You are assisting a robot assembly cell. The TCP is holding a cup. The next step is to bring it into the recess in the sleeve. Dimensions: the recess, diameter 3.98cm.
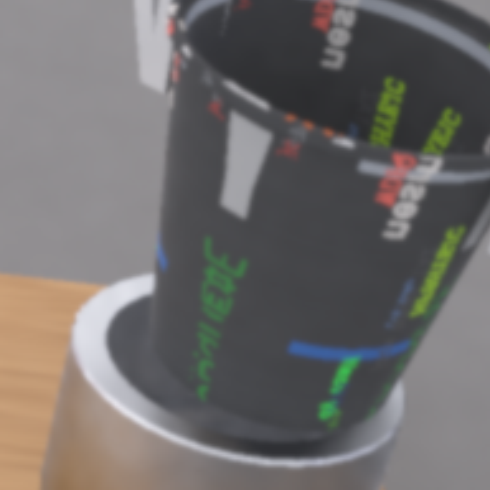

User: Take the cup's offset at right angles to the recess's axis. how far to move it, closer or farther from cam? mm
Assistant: closer, 2 mm

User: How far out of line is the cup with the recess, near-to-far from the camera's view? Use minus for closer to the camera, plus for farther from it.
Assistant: +2 mm

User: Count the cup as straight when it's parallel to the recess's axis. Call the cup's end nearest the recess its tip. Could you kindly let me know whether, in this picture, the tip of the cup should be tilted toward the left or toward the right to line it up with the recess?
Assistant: The tip should be tilted toward the right.

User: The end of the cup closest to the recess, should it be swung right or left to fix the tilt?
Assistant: It should be swung right.

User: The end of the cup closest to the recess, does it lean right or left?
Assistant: It leans left.

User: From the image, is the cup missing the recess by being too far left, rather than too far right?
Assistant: No

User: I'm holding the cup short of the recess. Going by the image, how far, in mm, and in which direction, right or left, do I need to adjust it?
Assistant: 4 mm, left

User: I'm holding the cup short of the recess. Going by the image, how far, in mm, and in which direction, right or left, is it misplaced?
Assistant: 4 mm, right

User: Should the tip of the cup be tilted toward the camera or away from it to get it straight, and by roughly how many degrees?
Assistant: Toward the camera, 2.5°

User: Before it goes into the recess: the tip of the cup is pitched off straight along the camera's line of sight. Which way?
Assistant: Away from the lens
